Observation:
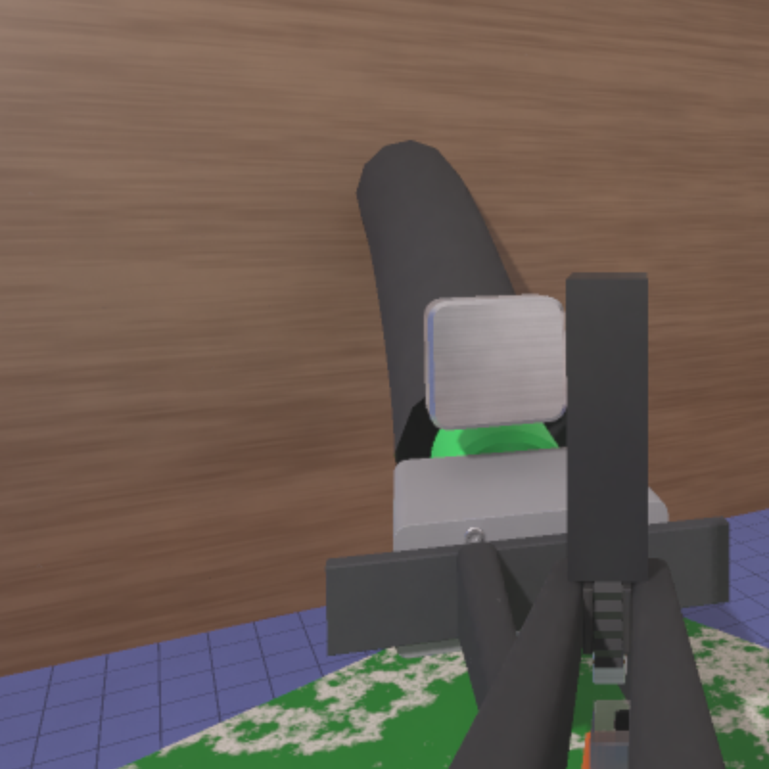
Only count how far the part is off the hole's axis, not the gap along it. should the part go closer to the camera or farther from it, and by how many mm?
farther from the camera, 1.6 mm

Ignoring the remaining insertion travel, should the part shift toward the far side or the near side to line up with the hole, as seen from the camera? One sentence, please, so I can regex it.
It should shift toward the far side.

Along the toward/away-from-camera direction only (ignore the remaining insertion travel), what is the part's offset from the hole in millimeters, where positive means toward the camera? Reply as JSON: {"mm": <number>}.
{"mm": 1.6}

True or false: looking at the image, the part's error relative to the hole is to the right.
False

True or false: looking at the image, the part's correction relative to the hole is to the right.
True

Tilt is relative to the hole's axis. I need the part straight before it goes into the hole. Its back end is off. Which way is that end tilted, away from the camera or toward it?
Toward the camera.
